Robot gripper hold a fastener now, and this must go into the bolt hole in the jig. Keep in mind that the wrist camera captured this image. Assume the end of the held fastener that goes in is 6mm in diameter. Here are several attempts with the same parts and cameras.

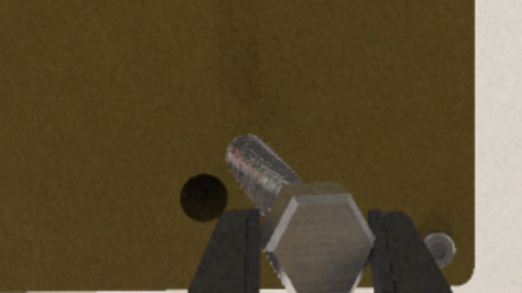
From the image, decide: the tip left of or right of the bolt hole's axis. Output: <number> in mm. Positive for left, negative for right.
-6.1

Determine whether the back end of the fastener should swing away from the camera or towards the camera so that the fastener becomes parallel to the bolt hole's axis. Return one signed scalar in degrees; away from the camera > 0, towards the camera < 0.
4

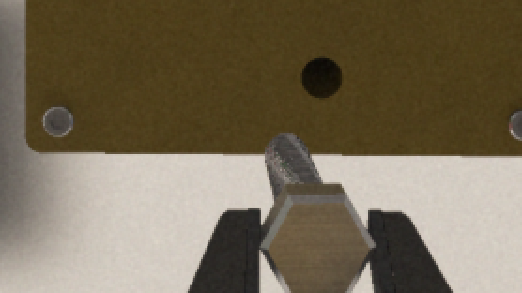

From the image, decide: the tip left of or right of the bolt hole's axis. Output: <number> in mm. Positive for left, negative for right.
7.0

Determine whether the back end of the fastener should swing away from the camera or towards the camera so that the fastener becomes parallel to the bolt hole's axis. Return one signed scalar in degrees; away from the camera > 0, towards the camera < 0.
7

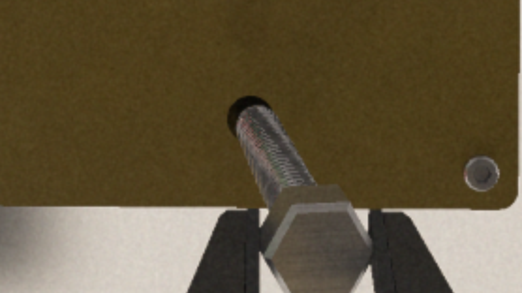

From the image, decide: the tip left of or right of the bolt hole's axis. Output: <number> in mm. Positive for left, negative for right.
-0.9

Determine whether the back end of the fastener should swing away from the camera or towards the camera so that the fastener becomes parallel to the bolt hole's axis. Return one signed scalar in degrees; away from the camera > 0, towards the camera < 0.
0

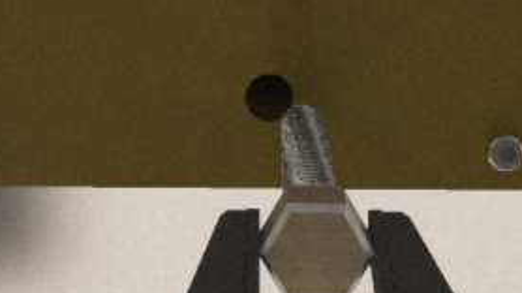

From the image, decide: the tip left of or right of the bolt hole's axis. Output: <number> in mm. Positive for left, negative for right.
-4.1

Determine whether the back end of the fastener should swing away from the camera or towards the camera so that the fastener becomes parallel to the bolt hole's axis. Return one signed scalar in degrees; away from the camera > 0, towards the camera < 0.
0

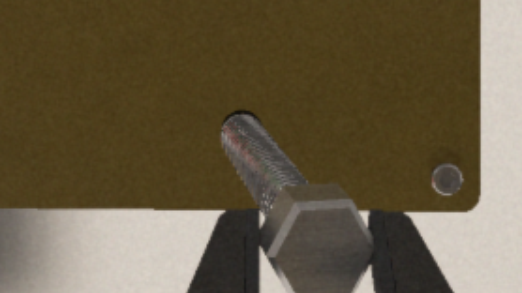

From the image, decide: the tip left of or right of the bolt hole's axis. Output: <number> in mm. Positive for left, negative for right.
-0.3

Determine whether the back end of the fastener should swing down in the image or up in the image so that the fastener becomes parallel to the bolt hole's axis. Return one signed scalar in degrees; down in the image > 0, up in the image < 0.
0

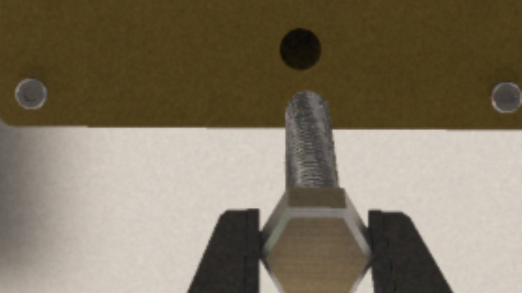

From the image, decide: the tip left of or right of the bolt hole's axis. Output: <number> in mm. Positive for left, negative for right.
0.0

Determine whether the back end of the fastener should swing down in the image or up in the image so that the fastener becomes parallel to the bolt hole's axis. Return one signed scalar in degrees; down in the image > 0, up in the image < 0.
-3

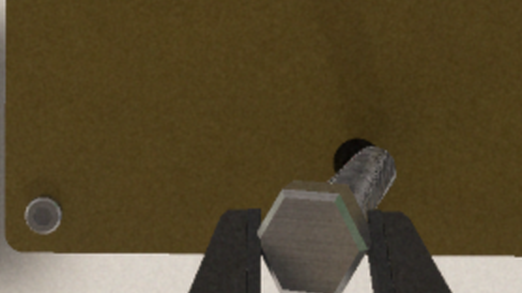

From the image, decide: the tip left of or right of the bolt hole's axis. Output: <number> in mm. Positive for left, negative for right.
-1.9

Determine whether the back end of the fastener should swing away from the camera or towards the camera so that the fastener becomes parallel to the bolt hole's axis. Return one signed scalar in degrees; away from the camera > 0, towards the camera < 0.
13

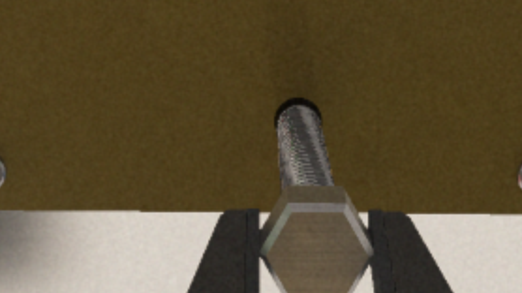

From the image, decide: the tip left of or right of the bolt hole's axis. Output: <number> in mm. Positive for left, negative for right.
0.0

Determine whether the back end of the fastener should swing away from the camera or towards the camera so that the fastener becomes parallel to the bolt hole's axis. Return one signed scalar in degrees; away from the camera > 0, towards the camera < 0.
0
